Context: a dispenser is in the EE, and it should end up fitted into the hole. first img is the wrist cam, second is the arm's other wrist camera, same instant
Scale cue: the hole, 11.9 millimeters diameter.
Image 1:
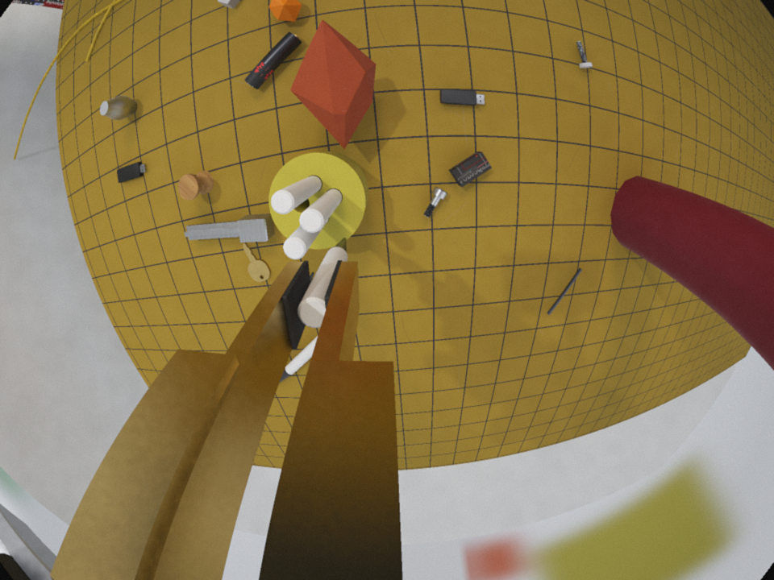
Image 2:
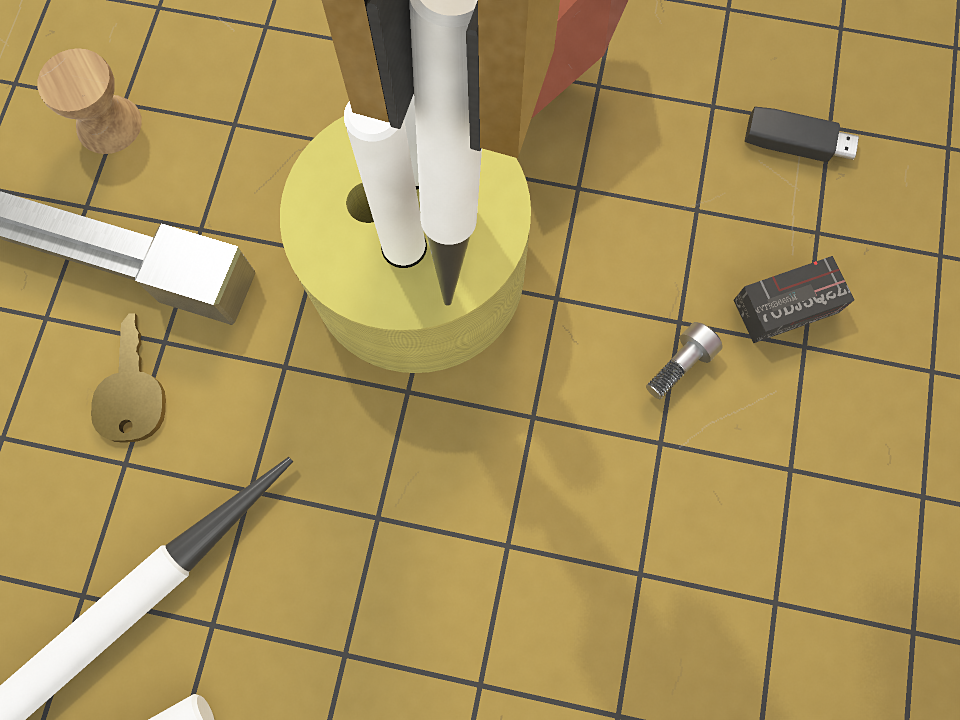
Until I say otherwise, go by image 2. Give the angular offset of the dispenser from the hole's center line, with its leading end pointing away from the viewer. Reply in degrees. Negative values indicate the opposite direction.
-3

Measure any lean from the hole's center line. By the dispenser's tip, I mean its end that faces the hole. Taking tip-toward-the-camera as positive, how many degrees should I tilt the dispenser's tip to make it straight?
-3 degrees

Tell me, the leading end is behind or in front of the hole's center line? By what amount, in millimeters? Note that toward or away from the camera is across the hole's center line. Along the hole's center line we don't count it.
In front, 34.4 mm

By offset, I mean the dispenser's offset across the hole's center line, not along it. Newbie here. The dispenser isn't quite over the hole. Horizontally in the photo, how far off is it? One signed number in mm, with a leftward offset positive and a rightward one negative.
-13.8 mm

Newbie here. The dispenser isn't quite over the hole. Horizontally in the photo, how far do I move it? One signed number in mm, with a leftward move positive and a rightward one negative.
+13.8 mm
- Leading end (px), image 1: (344,238)
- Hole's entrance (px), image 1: (301,203)
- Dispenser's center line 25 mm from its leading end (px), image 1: (340,249)
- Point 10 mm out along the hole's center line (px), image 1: (296,207)
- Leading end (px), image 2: (447,301)
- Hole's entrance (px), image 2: (368,202)
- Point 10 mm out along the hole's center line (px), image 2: (363,184)
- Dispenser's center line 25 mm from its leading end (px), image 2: (448,256)
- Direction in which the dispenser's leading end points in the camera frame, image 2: [-0.04, 0.33, 0.94]
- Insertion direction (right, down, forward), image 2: [0.01, 0.27, 0.96]
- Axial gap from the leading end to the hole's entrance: 7.4 mm
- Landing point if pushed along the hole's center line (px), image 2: (449,311)
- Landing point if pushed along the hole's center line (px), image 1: (346,235)

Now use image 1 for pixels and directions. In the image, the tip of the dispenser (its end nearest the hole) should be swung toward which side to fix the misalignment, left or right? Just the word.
right

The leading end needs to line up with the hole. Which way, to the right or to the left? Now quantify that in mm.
Left, 29.2 mm

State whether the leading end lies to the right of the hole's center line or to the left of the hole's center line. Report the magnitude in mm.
Right, 29.2 mm
